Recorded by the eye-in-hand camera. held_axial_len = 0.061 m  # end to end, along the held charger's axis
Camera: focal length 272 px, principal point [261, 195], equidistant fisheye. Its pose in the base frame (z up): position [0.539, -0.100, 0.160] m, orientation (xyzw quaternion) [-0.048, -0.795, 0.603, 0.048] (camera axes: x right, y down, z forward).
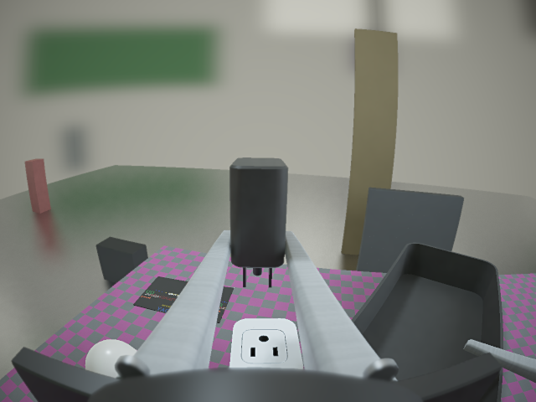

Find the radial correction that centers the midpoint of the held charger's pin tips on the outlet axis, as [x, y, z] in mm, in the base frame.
[-3.3, 8.2, 0.0]

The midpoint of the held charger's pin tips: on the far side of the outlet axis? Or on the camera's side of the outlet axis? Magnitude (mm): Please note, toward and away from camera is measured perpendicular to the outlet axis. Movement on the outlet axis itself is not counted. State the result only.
7.6 mm to the far side

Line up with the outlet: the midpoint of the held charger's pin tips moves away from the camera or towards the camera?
Towards

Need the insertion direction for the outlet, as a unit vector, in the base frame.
[0.00, 0.00, -1.00]
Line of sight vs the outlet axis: 43°
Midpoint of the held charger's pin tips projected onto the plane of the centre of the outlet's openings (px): [256, 336]

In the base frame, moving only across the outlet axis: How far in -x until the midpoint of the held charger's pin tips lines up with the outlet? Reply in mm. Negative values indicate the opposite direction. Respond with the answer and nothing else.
3.3
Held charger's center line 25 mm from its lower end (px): [257, 235]
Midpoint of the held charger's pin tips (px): [257, 279]
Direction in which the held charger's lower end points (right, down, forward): [-0.02, 0.97, 0.23]

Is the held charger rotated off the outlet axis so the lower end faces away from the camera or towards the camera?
Towards
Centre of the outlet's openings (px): [264, 345]

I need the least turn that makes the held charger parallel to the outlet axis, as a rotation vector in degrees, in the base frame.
[-2, 0, 0]
